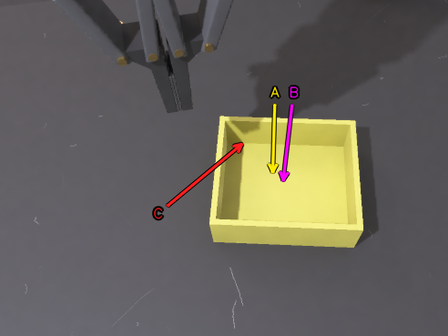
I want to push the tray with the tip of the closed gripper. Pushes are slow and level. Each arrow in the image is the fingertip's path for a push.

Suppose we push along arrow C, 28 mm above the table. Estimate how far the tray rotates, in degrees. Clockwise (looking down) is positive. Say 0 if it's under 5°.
20
